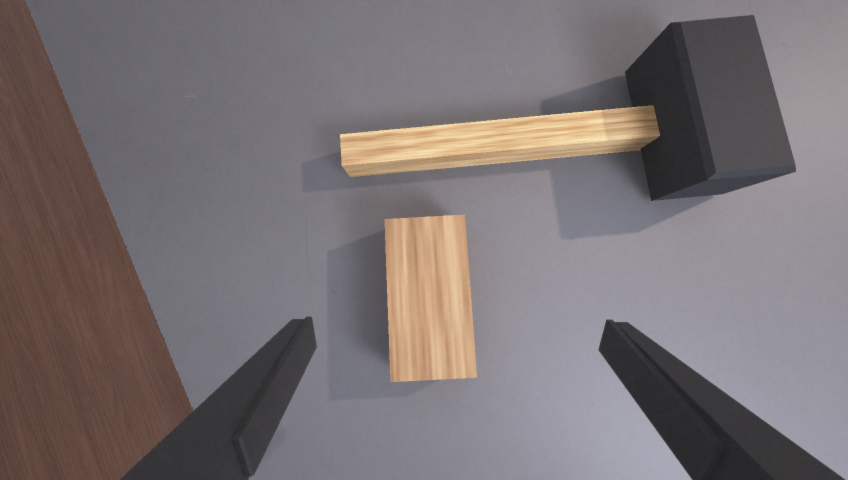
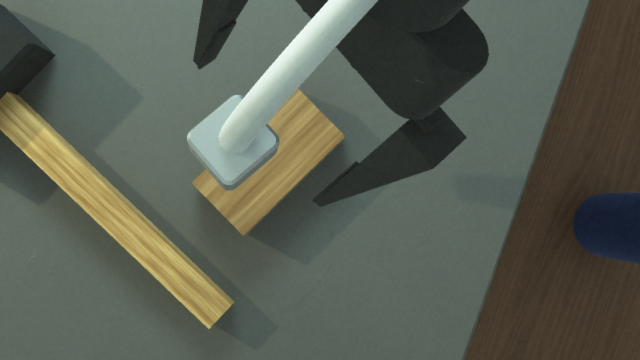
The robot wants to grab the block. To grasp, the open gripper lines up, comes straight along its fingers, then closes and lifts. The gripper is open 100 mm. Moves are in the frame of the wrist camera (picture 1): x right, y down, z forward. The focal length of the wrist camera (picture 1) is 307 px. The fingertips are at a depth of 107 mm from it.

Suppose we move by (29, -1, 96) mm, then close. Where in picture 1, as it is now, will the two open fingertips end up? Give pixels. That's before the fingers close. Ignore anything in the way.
(410, 286) and (561, 287)

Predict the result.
A finger hits the block on the way in.

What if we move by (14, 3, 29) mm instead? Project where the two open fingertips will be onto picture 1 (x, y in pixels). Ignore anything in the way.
(369, 319) and (594, 321)

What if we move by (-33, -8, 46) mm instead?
(282, 288) and (481, 290)

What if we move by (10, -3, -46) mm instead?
(283, 383) and (787, 389)

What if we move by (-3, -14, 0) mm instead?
(307, 292) and (594, 294)
